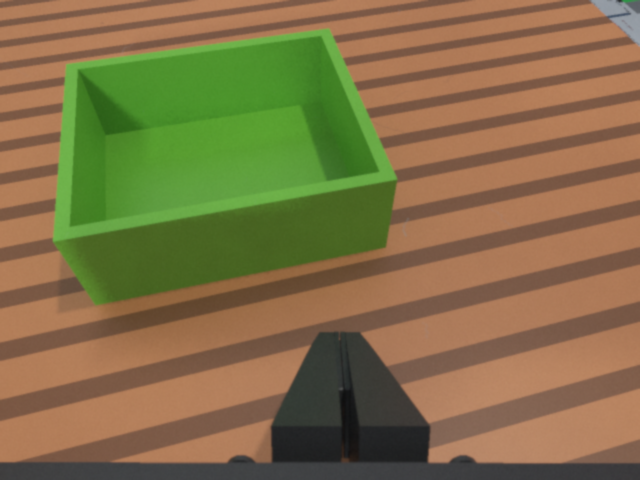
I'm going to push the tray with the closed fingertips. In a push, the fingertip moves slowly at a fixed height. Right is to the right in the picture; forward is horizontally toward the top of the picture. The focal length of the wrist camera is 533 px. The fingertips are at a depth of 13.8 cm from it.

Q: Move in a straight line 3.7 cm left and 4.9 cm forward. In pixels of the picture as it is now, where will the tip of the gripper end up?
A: (217, 216)

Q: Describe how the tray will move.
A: It slides, and turns clockwise by about 10° (seen from above).

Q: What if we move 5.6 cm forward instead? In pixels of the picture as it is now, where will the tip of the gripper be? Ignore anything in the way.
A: (335, 198)

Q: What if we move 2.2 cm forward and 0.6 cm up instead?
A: (337, 276)

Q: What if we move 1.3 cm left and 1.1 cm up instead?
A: (288, 341)

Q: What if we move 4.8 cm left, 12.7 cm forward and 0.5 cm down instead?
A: (214, 77)

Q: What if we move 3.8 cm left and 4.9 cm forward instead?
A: (214, 216)

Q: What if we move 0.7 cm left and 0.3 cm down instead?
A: (311, 365)
